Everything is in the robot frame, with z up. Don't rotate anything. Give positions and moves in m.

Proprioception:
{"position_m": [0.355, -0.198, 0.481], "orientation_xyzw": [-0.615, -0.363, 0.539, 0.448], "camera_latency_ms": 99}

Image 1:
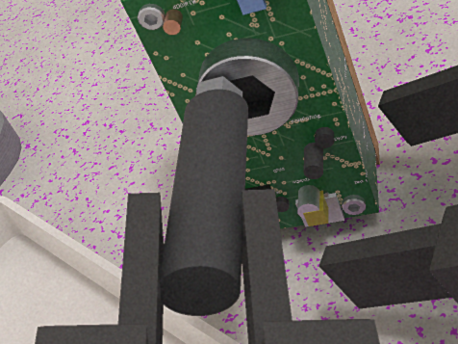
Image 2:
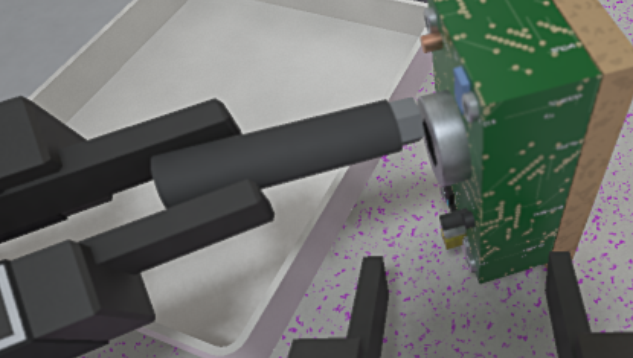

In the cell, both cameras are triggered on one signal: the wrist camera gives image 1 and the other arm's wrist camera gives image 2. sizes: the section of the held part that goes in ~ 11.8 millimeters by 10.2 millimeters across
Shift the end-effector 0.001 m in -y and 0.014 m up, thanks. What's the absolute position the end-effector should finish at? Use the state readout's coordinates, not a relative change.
[0.355, -0.199, 0.495]
